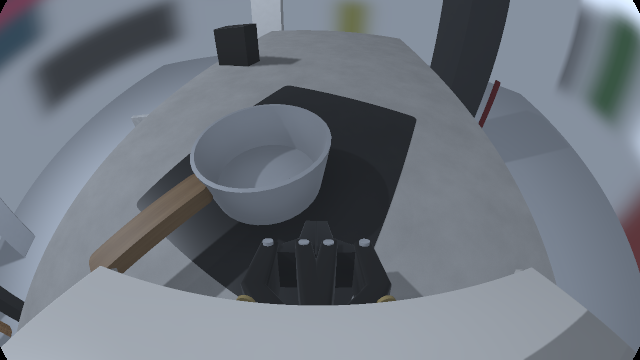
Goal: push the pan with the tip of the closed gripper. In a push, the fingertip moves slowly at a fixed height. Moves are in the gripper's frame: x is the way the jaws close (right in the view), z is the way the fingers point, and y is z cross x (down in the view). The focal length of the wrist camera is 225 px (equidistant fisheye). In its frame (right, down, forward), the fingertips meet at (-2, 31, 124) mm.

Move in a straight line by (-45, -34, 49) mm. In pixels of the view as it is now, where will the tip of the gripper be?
(257, 163)

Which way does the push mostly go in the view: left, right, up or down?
up

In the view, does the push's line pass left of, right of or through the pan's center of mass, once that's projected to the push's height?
Through it

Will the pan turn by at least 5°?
No
